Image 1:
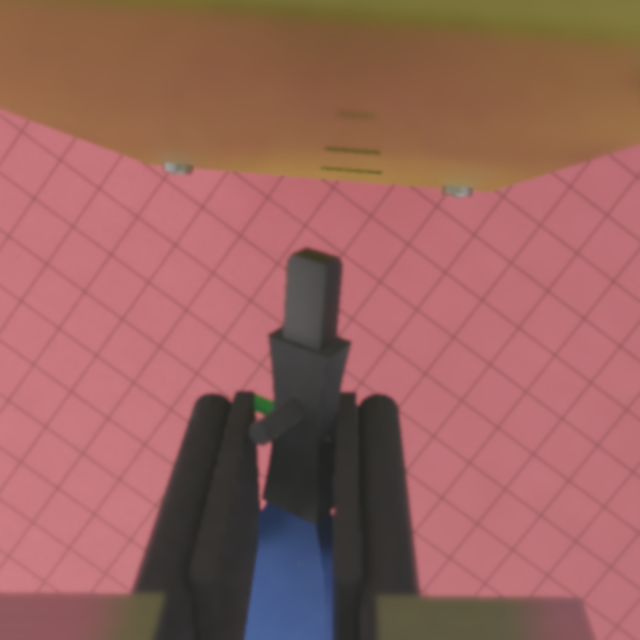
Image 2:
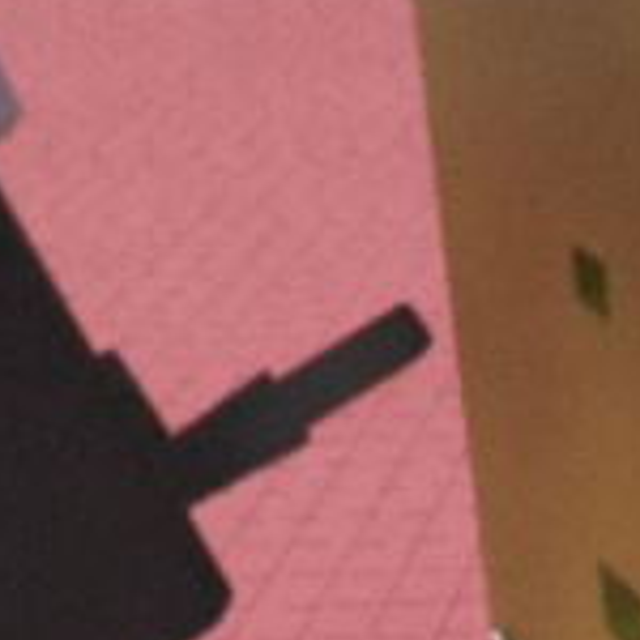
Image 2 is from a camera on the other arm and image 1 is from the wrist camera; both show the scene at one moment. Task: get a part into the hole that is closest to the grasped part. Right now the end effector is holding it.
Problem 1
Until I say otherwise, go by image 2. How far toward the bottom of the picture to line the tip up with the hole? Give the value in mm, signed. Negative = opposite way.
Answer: -0.2
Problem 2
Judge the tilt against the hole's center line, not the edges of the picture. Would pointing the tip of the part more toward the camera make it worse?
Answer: Yes
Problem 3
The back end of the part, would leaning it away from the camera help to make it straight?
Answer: No
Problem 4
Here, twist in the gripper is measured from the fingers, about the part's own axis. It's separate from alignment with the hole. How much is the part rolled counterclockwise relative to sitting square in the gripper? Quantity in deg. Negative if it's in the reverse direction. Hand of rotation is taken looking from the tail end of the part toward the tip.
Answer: 32
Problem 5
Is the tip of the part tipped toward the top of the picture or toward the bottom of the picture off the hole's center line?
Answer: Up
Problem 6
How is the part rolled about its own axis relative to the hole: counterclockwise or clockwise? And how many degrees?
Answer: Counterclockwise, 30 degrees
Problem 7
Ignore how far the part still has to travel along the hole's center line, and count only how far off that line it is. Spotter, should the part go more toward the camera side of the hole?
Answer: Yes
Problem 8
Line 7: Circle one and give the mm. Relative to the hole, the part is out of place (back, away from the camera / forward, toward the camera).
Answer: Back, away from the camera, 3.0 mm
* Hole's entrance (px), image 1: (353, 150)
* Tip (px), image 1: (315, 255)
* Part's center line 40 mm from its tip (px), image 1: (294, 575)
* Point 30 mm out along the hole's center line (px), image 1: (326, 469)
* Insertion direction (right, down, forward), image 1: [0.08, -0.99, -0.14]
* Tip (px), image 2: (420, 324)
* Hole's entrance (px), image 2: (590, 281)
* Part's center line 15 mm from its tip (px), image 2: (192, 466)
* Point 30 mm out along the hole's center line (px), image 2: (68, 403)
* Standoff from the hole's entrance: 9.7 mm
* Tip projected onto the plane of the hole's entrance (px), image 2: (574, 288)
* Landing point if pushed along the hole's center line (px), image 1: (323, 149)
